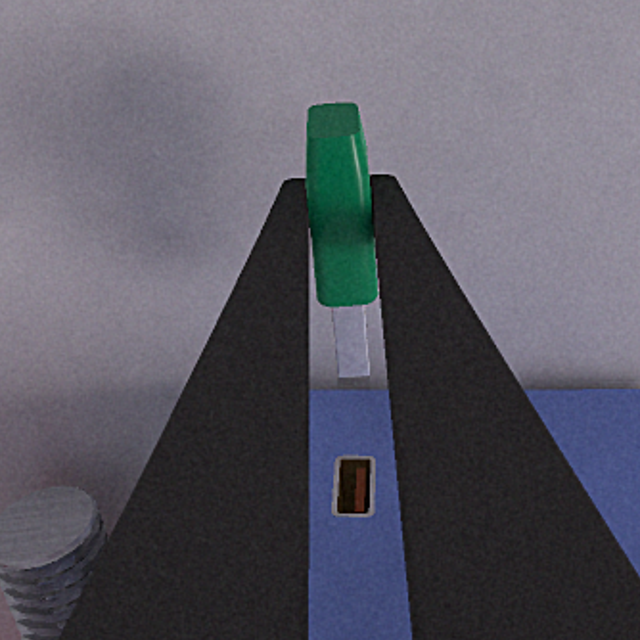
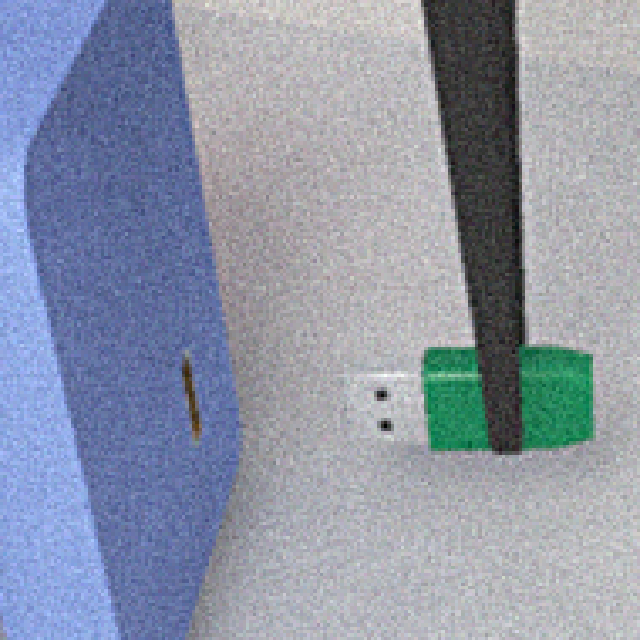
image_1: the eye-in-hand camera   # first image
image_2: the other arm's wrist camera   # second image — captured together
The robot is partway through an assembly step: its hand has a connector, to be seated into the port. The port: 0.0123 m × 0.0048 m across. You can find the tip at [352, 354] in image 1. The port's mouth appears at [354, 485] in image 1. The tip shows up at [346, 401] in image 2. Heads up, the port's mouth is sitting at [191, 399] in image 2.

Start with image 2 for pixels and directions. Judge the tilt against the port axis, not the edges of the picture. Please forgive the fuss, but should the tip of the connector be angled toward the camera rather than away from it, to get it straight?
No
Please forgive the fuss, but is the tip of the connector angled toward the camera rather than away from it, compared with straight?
Yes
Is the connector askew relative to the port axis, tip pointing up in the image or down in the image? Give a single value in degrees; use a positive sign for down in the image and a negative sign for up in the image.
0
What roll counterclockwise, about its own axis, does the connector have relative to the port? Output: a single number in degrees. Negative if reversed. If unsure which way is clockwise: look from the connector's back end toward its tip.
4
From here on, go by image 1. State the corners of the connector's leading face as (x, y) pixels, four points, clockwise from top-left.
[336, 332], [366, 330], [370, 376], [338, 379]
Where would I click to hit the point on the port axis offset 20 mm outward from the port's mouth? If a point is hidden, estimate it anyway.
[349, 374]
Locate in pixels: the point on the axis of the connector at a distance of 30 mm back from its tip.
[336, 164]
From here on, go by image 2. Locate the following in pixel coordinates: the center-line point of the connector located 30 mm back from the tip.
[549, 397]
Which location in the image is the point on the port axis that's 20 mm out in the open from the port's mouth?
[325, 397]
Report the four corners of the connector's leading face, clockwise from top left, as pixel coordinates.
[343, 358], [351, 427], [349, 444], [340, 375]
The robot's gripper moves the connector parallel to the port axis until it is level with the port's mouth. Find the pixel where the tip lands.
[191, 403]
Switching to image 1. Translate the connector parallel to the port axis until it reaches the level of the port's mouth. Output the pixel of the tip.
[358, 483]
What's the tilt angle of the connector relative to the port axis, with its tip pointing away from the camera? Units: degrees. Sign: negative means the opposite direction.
-1
